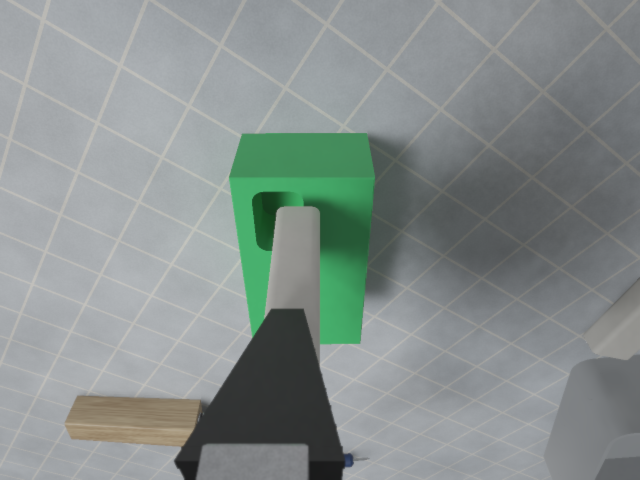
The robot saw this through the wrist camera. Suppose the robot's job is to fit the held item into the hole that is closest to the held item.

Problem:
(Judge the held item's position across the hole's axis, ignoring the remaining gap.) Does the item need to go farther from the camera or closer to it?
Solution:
Farther from the camera, by 1.3 mm.
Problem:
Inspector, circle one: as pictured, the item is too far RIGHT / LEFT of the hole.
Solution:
Right
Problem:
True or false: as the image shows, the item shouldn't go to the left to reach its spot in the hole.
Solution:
False
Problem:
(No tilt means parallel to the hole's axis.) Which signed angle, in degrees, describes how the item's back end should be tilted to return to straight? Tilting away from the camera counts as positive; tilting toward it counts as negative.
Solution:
-2°
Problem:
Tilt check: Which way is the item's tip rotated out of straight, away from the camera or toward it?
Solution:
The tip is rotated 2° toward the camera.
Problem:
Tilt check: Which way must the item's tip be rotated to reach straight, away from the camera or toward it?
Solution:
The tip must be rotated 2° away from the camera.
